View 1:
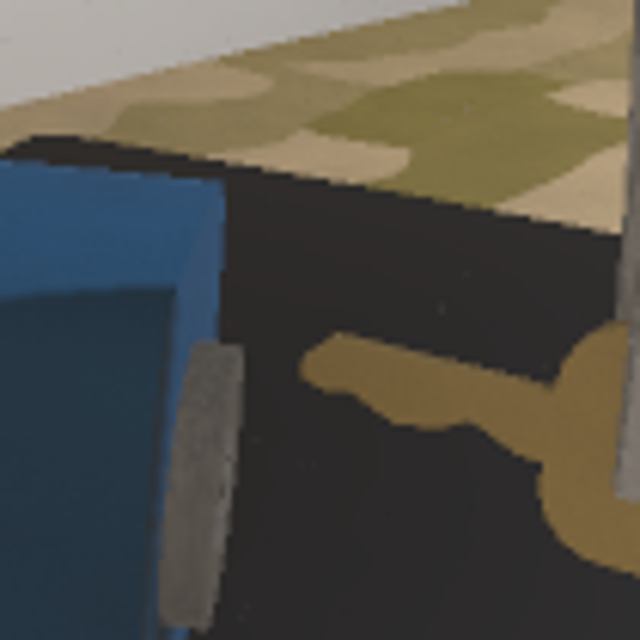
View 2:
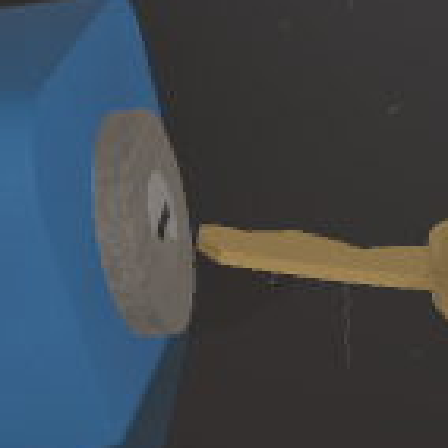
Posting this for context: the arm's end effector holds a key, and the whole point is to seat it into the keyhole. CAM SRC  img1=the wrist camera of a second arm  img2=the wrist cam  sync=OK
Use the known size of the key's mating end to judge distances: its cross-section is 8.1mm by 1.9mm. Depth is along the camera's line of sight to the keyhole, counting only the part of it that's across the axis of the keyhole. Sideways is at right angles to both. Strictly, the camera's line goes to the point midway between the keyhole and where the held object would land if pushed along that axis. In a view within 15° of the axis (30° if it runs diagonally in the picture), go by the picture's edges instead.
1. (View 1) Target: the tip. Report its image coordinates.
(305, 363)
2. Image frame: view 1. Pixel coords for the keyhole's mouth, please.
(223, 488)
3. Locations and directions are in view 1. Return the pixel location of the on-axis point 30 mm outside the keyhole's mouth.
(493, 519)
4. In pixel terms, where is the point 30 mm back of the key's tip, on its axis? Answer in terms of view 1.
(569, 430)
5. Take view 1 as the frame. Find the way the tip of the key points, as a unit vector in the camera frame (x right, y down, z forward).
[-0.87, -0.22, 0.43]
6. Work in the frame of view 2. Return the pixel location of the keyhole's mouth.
(163, 220)
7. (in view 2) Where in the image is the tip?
(198, 236)
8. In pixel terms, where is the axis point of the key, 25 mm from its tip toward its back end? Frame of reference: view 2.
(405, 265)
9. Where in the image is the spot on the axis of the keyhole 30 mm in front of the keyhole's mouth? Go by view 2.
(384, 188)
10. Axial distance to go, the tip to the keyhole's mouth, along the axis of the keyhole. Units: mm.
7.5 mm
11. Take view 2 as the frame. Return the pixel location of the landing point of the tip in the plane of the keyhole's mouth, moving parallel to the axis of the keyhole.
(138, 243)
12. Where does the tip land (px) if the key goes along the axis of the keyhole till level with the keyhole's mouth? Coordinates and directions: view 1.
(237, 356)
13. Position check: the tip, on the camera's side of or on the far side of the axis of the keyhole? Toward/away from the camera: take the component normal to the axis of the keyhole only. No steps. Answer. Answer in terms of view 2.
Camera's side
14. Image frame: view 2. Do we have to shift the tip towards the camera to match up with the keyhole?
No
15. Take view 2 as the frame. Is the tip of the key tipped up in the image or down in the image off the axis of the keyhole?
Up
